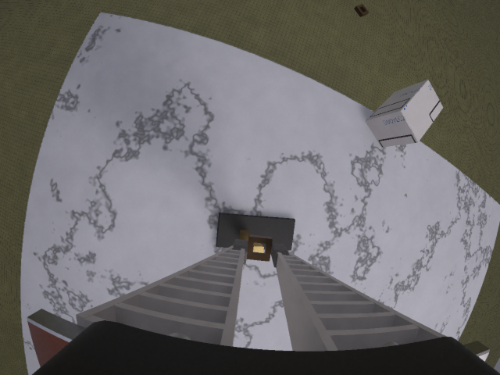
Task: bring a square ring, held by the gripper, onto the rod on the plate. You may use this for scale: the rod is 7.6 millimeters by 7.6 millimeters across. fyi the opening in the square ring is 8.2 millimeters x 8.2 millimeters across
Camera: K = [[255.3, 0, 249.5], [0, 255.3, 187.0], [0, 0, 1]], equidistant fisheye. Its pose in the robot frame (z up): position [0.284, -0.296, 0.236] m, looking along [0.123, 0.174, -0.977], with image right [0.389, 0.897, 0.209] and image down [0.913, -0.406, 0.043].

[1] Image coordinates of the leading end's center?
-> (259, 246)

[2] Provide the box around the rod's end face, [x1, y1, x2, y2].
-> [252, 246, 264, 256]

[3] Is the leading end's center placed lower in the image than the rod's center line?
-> no

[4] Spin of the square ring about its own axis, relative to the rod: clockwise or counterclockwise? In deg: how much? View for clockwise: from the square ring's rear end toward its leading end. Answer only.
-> 0.3 degrees clockwise

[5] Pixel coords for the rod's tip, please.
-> (258, 251)

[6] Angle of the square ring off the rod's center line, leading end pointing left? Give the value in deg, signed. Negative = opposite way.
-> -12.8

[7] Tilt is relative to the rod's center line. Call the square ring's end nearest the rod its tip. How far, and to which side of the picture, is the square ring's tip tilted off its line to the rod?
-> 12.8° to the right

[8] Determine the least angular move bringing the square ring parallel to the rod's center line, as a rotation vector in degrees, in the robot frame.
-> [-11, 7, 0]

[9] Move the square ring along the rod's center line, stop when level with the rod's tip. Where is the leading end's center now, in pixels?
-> (255, 242)

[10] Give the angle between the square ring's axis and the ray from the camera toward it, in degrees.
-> 14.0

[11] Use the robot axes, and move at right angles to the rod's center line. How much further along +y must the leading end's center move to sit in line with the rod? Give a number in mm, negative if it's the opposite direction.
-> -0.6

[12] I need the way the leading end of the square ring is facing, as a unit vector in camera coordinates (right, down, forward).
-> [0.01, -0.01, 1.00]

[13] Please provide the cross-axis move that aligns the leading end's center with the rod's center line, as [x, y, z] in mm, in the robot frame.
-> [7.5, -0.6, 0.0]
